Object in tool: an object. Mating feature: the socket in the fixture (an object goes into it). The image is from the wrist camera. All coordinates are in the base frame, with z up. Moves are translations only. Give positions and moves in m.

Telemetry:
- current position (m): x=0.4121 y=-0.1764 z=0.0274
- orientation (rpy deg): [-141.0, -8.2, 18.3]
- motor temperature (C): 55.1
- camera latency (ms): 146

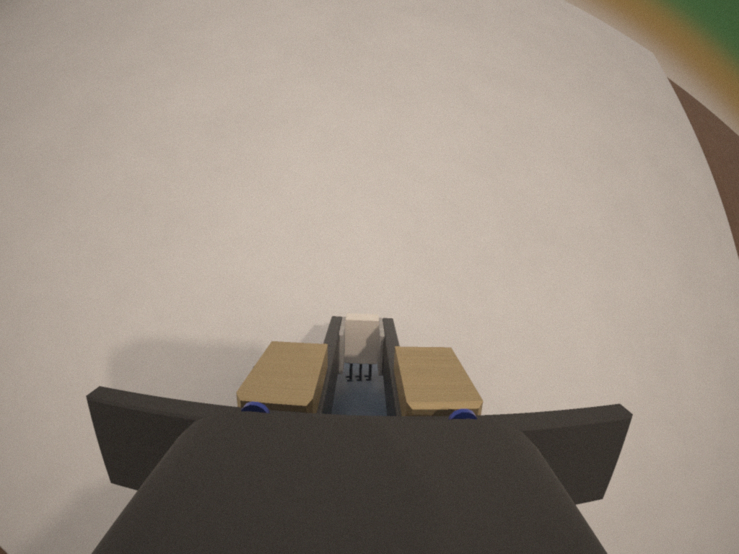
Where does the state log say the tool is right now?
x=0.4121 y=-0.1764 z=0.0274
